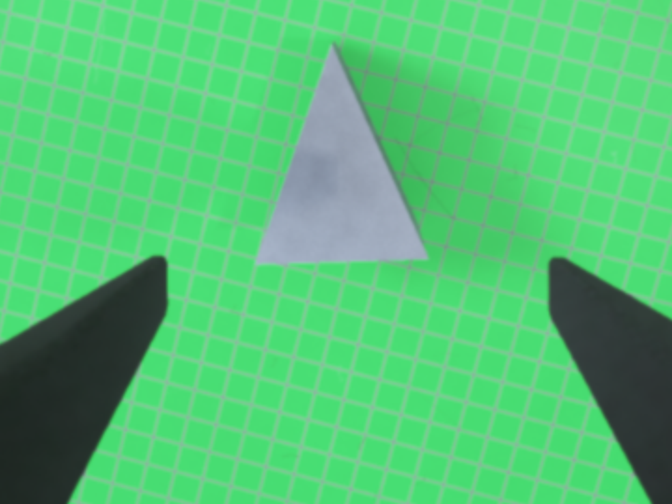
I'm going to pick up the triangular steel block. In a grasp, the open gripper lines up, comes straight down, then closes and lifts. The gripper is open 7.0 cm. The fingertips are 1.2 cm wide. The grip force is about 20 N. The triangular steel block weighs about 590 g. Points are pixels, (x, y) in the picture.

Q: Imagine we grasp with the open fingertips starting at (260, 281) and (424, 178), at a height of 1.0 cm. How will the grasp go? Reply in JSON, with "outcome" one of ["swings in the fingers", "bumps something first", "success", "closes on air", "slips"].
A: {"outcome": "slips"}
